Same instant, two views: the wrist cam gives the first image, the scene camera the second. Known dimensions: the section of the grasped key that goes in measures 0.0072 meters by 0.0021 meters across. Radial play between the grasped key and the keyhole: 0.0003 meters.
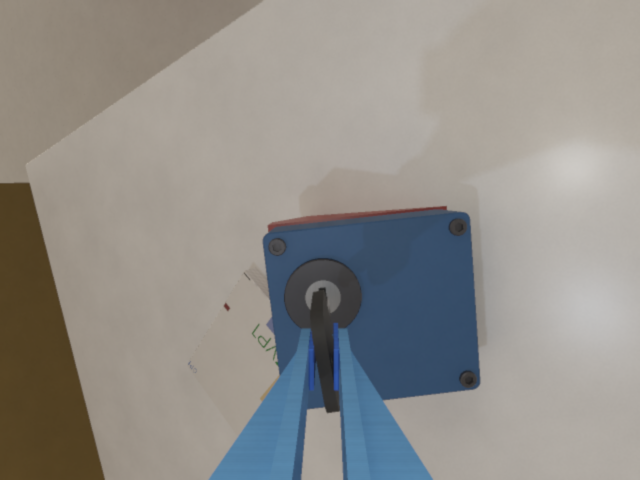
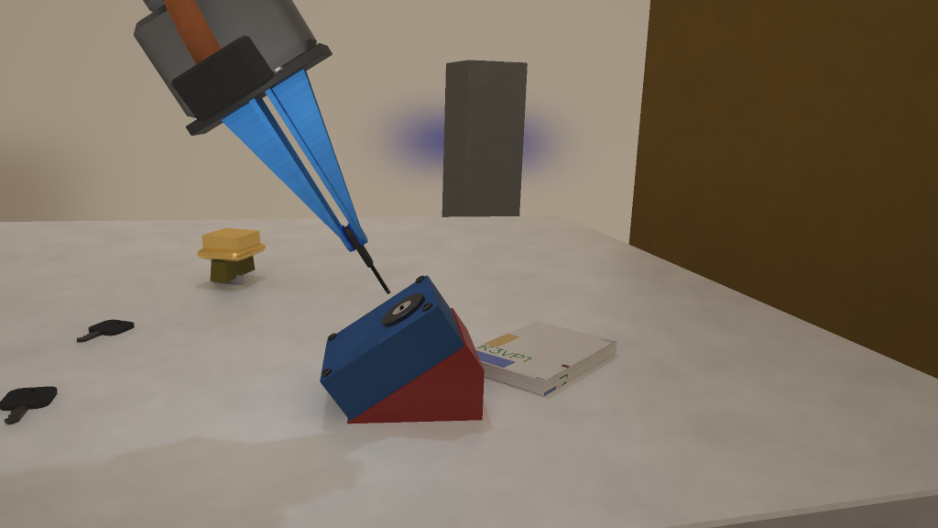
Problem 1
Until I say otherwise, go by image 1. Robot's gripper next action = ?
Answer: Swing the grasped key's rear end 2° right and 4° up in the image, pivoting on its leading end. Roll it 3° clockwise, as seen from its rear end. Shift the grasped key 0.9 mm left and 1.0 mm down in the image. Then push it straight in.
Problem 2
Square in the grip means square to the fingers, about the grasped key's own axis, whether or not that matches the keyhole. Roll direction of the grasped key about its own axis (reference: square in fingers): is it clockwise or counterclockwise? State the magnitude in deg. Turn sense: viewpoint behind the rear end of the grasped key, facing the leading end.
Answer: 9° counterclockwise
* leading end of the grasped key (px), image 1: [326, 304]
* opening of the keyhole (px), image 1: [323, 297]
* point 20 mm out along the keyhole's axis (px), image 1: [324, 313]
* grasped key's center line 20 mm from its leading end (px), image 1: [326, 327]
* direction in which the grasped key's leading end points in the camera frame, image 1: [0.00, -0.18, 0.98]
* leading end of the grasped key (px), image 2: [389, 293]
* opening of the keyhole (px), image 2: [401, 307]
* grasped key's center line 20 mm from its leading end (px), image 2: [371, 264]
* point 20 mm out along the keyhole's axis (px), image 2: [382, 280]
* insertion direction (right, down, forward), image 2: [0.53, 0.80, 0.27]
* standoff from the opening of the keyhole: 11.9 mm
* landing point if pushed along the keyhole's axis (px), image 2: [400, 309]
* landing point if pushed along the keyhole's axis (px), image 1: [325, 295]
